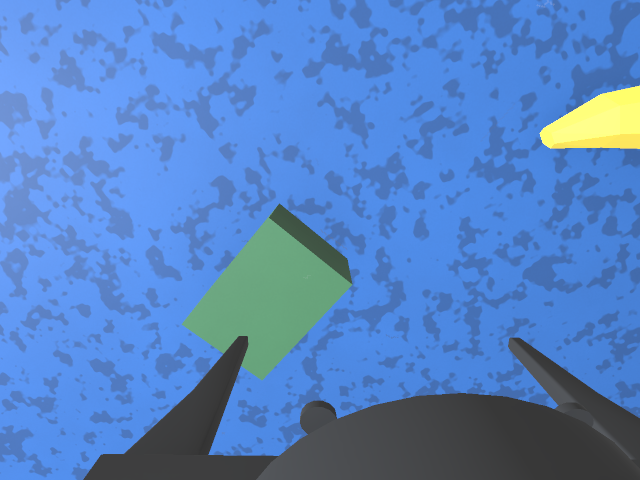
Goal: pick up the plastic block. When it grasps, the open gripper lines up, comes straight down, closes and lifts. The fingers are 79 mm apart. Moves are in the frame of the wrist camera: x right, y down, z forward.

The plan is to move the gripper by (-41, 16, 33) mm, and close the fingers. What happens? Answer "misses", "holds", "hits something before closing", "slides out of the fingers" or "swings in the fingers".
misses

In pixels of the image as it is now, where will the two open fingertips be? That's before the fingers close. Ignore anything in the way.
(162, 355) and (359, 356)

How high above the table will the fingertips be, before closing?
36 mm
